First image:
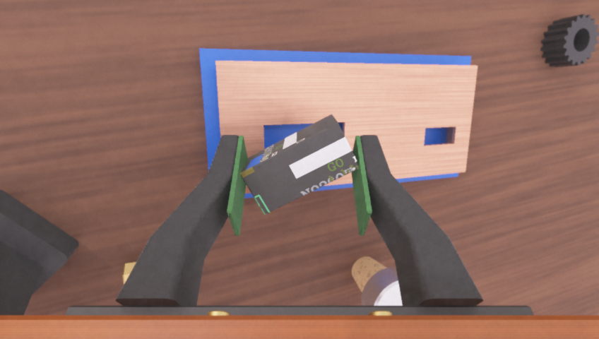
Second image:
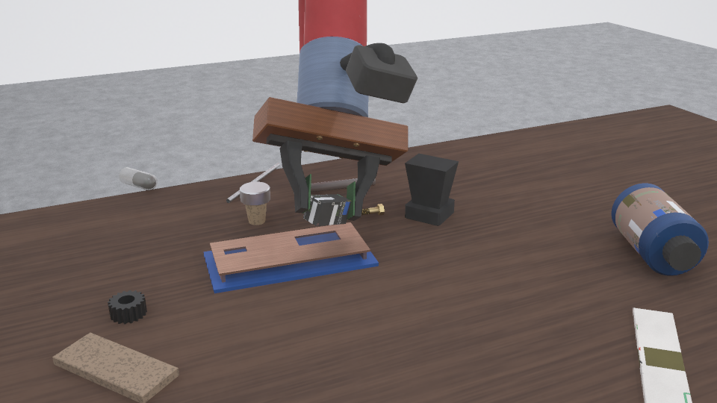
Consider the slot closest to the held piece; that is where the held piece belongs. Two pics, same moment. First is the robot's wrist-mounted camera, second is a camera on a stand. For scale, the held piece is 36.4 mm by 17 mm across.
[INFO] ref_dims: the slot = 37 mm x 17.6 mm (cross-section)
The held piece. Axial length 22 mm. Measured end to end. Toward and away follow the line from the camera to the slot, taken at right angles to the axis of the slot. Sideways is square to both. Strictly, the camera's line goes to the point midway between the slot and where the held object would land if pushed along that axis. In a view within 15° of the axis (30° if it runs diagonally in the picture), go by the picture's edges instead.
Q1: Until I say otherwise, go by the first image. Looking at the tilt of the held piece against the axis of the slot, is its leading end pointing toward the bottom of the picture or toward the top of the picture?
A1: up
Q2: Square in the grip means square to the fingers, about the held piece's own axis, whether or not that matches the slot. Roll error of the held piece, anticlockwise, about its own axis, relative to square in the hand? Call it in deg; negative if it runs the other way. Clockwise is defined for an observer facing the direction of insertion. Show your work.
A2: Across its leading end, its midline runs from (260, 174) to (340, 133)
Square in the fingers, that would run from (254, 154) to (344, 154)
So it's rolled about 28° anticlockwise
=> +28
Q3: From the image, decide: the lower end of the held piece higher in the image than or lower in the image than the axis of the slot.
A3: lower
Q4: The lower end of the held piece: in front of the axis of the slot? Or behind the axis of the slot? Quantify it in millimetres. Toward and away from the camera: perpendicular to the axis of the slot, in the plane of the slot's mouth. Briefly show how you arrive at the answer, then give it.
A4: The first image: leading end at (299, 154), slot at (305, 143)
The second image: leading end at (324, 221), slot at (317, 237)
Let g be the gap along the axis, d the offset away from the first image's camera, and s the offset downward in the first image
s ≈ 5.2 mm
In the first image it looks -0.4 mm out along the axis: 0.34 g + 0.94 d - 0.05 s = -0.4
In the second image it looks 13.9 mm out along the axis: 0.89 g + 0.12 d + 0.45 s = 13.9
Solving: g = 13.7 mm, d = -5.1 mm
=> in front, 5.1 mm
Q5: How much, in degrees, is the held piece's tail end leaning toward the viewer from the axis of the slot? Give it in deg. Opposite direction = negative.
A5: +13
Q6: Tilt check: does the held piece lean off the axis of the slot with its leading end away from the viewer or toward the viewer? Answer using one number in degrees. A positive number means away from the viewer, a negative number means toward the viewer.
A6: +13
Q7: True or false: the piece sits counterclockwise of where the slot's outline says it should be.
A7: True.
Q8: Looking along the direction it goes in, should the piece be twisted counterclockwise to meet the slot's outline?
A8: No.
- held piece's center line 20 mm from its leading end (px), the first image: (299, 169)
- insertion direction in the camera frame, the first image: [-0.29, -0.22, 0.93]
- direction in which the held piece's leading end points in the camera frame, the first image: [0.00, -0.29, 0.96]
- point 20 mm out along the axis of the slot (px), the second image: (317, 217)
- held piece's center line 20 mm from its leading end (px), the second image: (330, 199)
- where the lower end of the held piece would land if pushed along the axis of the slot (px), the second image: (325, 235)
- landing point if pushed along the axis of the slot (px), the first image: (290, 149)
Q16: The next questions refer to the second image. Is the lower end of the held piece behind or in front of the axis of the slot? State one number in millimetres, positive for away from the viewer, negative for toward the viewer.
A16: +3.7
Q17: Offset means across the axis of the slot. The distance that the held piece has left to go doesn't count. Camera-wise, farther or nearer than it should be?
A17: Farther
